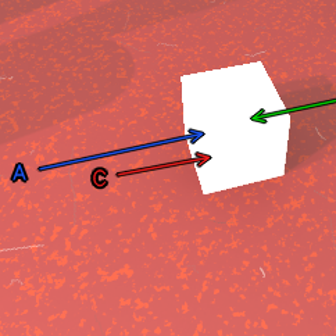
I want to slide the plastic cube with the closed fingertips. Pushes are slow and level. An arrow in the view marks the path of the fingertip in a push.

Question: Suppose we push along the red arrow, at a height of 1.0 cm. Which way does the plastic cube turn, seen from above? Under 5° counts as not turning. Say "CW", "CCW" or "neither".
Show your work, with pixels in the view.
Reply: The push goes from [118, 174] to [208, 157].
In the view, it goes mostly right.
The center of mass is at [233, 126]. Projected to the push's height, it's at [232, 131].
The push's line passes below the center of mass.
Pushing right, below the center of mass, turns it counterclockwise.
Answer: CCW
